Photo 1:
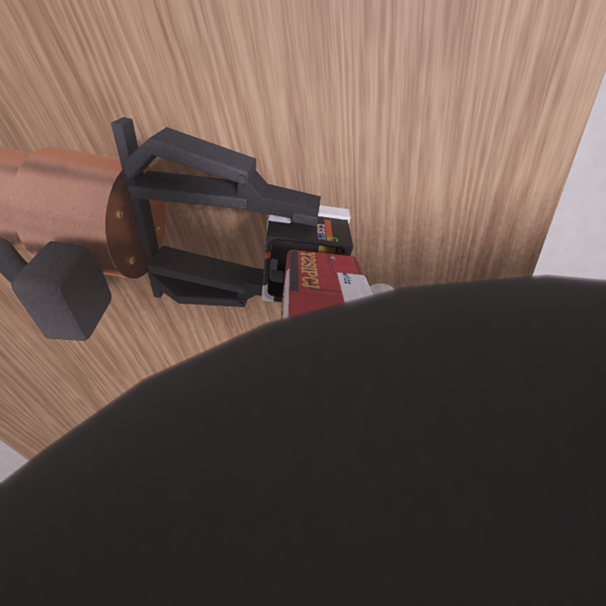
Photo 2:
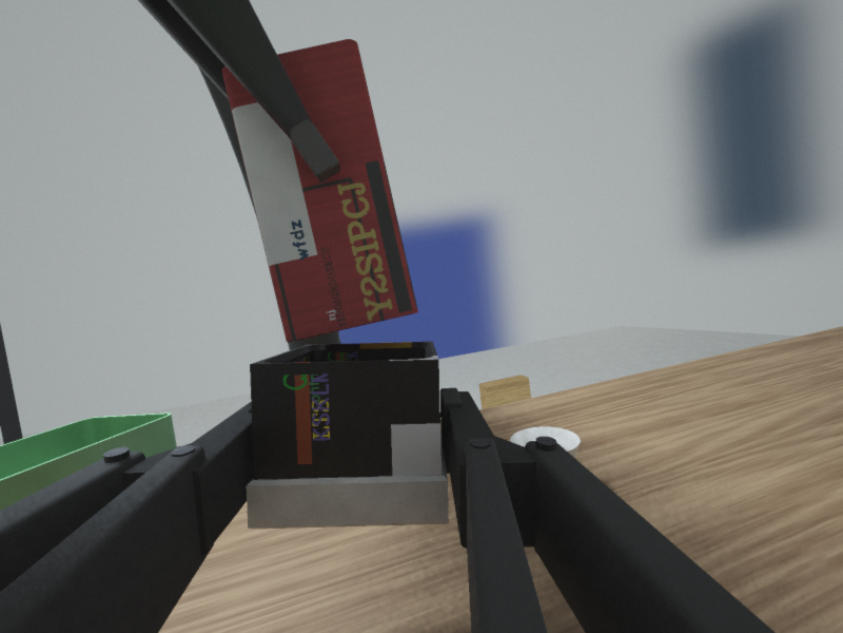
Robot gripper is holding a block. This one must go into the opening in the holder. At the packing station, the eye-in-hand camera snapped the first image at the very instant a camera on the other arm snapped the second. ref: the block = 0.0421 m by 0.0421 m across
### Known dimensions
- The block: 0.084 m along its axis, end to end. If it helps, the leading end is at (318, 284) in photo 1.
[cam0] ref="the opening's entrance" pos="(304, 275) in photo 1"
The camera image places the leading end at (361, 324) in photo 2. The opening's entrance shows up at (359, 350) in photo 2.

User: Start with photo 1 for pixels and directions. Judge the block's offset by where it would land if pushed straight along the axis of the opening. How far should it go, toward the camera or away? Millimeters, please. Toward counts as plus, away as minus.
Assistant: +1.0 mm
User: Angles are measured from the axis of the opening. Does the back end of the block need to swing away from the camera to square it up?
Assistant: Yes
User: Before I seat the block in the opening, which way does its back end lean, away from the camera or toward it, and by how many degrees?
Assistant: Toward the camera, by 11 degrees.
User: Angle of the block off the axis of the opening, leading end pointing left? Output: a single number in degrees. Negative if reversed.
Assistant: 2
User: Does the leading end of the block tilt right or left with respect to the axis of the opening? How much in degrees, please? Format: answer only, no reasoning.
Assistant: Left, 2 deg
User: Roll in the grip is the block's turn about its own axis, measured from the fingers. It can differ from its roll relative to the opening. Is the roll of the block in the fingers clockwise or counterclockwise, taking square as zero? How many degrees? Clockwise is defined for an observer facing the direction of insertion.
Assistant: Clockwise, 7 deg
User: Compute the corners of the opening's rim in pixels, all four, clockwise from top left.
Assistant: (271, 241), (346, 250), (331, 304), (266, 297)
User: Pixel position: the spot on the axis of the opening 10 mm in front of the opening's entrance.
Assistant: (304, 285)
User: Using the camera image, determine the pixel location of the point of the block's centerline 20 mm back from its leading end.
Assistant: (320, 301)
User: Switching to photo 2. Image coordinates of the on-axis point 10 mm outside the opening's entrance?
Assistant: (358, 320)
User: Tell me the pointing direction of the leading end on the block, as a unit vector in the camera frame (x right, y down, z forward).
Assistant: [0.22, 0.97, 0.03]
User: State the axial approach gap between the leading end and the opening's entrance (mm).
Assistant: 8.3 mm
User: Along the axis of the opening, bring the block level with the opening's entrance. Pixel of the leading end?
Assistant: (362, 347)
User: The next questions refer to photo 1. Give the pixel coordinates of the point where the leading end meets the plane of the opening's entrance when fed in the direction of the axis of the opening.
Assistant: (317, 276)
